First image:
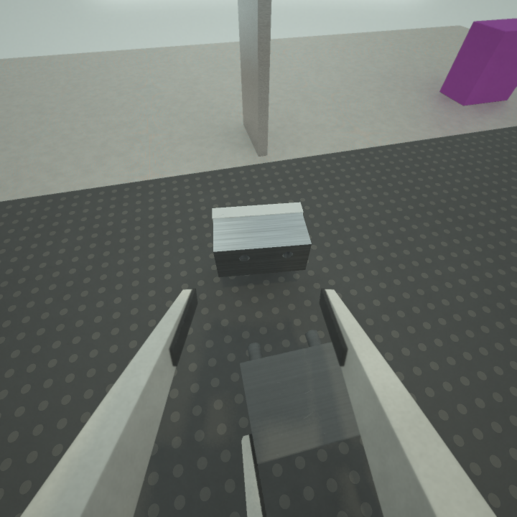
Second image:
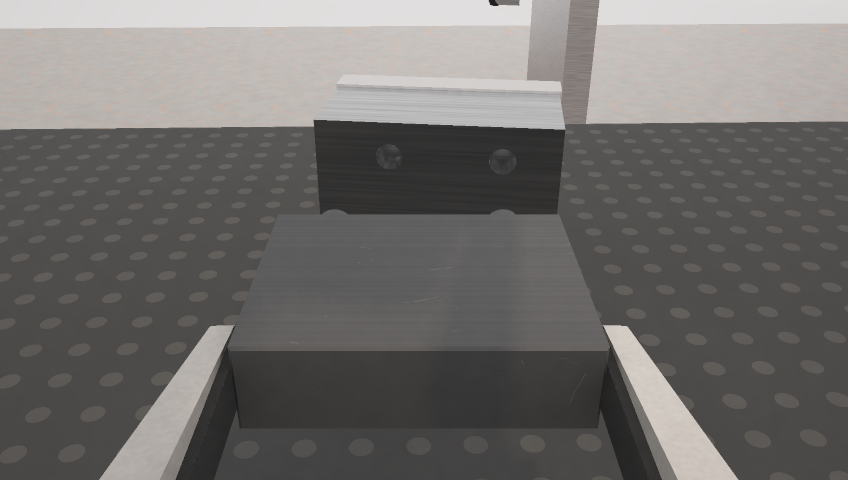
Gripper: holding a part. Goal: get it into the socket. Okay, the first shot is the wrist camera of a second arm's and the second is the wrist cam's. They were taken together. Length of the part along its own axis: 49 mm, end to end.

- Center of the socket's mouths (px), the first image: (266, 256)
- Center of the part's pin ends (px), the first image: (282, 338)
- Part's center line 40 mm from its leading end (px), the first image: (306, 423)
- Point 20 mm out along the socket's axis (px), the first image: (269, 279)
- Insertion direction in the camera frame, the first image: [-0.10, -0.78, 0.61]
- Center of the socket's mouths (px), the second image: (445, 159)
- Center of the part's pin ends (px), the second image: (418, 224)
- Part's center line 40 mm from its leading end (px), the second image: (418, 348)
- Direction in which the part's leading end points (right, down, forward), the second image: [0.00, -0.47, 0.88]
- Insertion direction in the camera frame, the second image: [0.12, -0.47, 0.88]
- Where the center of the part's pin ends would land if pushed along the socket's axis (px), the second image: (448, 114)
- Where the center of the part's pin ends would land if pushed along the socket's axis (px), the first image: (267, 244)

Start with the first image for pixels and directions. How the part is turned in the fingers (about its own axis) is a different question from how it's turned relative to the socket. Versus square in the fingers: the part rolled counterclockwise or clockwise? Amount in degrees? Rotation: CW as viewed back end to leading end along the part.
0 degrees

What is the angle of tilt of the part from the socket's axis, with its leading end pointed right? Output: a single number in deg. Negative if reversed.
-7

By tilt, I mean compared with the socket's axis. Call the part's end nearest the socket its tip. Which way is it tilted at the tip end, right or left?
left

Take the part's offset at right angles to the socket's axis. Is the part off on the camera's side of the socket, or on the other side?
the camera's side

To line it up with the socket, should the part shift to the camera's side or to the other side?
the other side

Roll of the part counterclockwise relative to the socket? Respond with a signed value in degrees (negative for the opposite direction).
0

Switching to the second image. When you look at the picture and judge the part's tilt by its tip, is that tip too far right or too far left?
The tip is too far left.

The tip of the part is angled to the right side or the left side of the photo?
It is angled to the left side.
